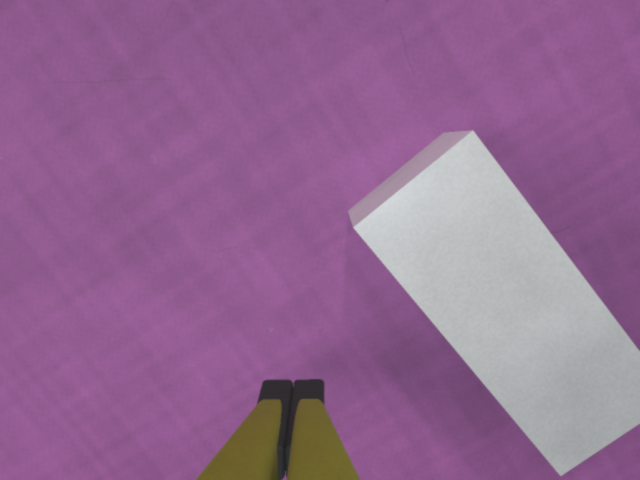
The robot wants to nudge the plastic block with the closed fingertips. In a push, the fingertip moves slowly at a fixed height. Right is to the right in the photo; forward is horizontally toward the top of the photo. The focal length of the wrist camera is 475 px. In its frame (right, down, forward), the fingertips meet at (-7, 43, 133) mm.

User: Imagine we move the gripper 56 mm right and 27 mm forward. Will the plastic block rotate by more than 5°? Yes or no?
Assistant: No

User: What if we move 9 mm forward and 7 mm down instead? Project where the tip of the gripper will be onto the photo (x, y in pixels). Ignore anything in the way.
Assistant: (294, 351)
